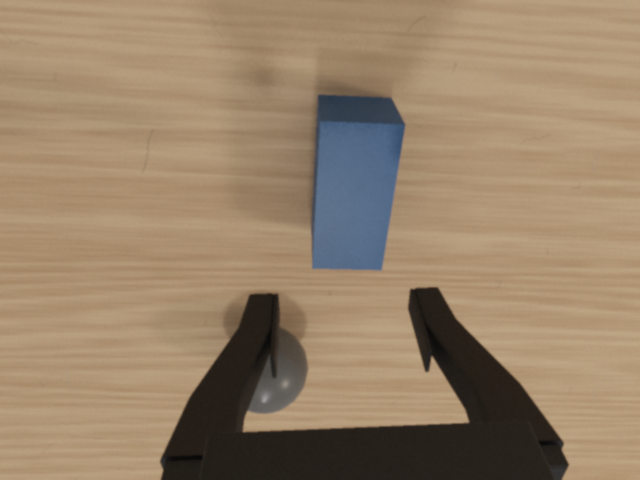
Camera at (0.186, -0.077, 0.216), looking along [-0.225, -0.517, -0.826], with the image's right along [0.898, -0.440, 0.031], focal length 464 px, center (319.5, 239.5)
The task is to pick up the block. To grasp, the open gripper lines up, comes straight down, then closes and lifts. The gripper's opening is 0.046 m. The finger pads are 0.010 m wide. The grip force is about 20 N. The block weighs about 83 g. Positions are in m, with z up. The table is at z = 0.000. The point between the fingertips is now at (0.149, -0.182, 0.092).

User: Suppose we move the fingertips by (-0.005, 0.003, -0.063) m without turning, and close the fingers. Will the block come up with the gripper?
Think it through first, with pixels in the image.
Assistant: Open fingertips: (272, 210) and (370, 206)
Their height above the table: 0.029 m
Way in: a finger hits the block at (373, 204).
Answer: No

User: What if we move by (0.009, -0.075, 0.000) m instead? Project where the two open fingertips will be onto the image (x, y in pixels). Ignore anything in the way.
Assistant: (382, 410) and (487, 406)

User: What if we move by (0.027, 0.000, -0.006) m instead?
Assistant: (346, 266) and (476, 261)

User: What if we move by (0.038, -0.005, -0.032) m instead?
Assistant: (371, 224) and (486, 220)

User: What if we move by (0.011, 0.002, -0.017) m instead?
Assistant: (302, 259) and (424, 255)
